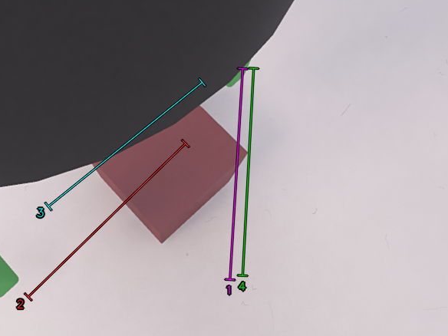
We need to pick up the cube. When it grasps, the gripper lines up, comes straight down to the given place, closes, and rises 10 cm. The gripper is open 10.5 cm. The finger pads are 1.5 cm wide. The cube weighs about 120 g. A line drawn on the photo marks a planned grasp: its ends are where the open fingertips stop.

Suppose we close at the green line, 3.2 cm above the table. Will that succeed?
No.
